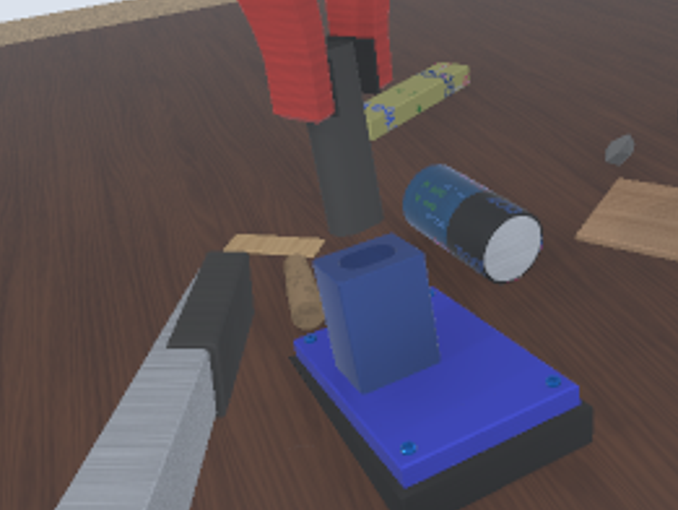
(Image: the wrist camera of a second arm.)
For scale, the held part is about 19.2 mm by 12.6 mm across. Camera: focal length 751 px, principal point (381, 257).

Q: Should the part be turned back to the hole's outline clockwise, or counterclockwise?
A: clockwise

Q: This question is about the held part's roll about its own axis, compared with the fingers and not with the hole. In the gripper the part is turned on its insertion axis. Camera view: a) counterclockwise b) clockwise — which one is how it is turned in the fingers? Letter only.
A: b

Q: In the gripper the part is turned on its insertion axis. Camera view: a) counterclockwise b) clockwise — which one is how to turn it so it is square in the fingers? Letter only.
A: a

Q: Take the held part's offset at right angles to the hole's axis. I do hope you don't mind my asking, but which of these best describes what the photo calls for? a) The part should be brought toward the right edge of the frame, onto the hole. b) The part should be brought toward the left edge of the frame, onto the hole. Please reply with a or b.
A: a

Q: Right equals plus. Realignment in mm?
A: 1.3 mm

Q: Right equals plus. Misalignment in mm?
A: -1.3 mm
